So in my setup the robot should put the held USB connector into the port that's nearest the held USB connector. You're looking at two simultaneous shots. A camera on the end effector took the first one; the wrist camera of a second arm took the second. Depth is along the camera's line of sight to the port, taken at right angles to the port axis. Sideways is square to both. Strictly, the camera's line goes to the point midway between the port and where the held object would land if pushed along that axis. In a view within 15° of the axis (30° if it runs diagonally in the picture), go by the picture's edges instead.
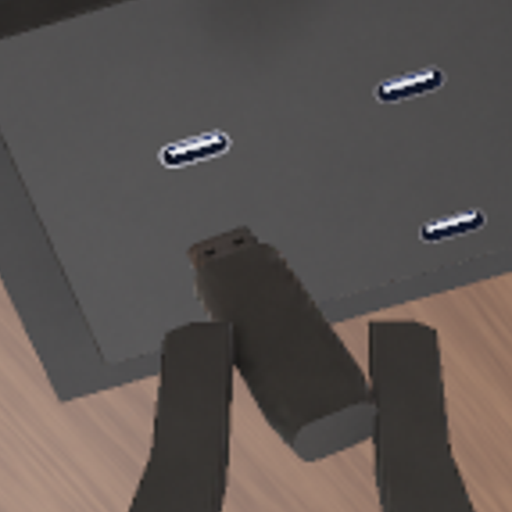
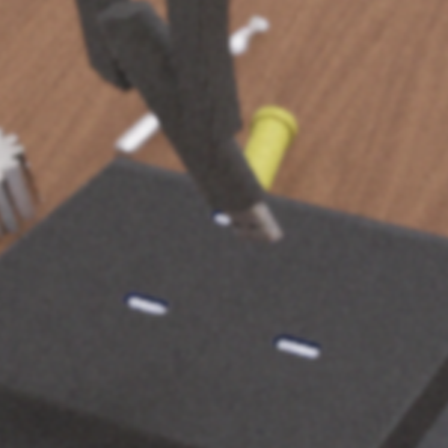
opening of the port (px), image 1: (194, 149)
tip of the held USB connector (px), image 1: (219, 243)
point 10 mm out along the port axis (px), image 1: (197, 193)
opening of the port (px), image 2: (297, 344)
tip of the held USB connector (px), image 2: (260, 237)
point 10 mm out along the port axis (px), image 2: (284, 296)
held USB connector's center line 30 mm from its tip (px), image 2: (159, 69)
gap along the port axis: 20.5 mm
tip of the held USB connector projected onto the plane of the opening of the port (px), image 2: (288, 338)
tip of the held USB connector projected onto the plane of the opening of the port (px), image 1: (212, 149)

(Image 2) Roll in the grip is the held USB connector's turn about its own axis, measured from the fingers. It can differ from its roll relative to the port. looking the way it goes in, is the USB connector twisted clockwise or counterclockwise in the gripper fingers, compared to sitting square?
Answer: counterclockwise

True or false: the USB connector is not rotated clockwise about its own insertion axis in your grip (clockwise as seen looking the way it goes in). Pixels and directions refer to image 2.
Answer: True

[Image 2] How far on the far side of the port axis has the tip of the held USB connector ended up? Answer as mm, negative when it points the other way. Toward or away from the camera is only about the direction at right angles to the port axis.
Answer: 2.0

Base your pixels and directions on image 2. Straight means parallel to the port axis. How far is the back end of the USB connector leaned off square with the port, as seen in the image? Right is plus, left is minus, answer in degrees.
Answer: -14°

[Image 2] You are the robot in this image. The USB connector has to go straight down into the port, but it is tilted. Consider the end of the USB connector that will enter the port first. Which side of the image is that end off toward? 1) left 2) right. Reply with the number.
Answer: 2

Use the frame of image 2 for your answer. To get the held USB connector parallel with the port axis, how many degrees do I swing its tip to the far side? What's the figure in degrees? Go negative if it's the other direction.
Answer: 9

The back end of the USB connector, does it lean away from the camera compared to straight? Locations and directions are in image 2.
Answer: Yes

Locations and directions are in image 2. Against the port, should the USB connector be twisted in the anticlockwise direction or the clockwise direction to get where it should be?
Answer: anticlockwise

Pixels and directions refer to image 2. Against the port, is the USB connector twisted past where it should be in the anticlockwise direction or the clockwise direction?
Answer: clockwise

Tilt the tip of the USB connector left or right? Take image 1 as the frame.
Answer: Right

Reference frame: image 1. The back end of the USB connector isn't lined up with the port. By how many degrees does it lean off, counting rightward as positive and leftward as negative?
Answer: +14°

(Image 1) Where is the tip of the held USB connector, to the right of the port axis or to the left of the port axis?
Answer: right
